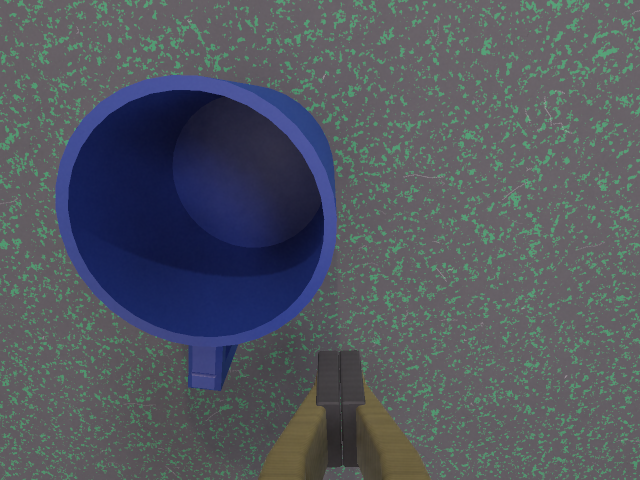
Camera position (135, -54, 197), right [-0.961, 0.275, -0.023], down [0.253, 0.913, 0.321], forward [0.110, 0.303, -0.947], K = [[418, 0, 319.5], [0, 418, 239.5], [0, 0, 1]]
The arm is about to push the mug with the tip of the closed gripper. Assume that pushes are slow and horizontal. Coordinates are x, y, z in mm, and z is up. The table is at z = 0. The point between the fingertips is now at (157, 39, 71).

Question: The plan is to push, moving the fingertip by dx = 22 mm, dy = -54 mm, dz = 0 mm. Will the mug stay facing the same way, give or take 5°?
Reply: Yes
